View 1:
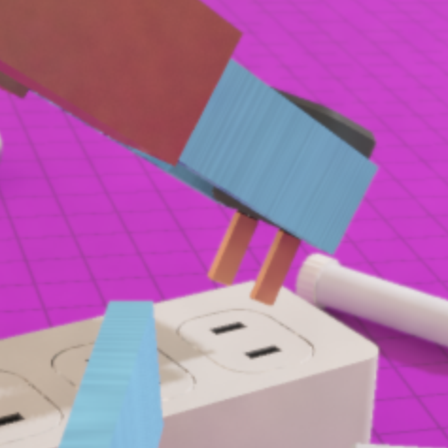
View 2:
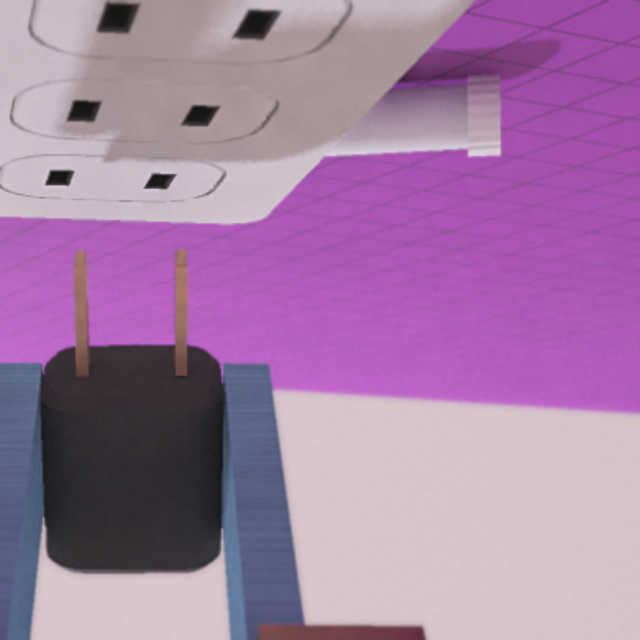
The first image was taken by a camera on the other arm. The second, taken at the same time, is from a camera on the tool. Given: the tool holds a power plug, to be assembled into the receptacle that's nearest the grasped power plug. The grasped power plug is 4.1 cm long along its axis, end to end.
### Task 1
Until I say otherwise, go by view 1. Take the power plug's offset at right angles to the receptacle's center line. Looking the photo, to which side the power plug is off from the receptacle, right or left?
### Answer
Left

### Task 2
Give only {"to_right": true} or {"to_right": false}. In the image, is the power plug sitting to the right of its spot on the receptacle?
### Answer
{"to_right": false}

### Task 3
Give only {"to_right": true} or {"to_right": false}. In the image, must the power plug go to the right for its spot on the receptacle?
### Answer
{"to_right": true}

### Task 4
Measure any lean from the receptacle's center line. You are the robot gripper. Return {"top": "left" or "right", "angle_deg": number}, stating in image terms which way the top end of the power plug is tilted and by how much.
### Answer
{"top": "right", "angle_deg": 21}

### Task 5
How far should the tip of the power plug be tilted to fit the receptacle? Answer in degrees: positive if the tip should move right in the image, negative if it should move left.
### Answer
+21°

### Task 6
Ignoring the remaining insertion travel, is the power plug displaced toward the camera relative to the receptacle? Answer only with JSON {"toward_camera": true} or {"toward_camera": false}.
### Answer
{"toward_camera": false}

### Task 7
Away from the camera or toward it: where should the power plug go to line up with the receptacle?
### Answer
Toward it

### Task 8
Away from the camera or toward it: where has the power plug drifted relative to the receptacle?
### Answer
Away from it

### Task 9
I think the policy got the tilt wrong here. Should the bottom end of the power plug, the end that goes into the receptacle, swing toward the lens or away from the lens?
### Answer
away

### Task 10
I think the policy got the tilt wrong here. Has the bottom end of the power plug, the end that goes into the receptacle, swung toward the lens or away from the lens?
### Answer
toward

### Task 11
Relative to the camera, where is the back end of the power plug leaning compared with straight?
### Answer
Away from the camera
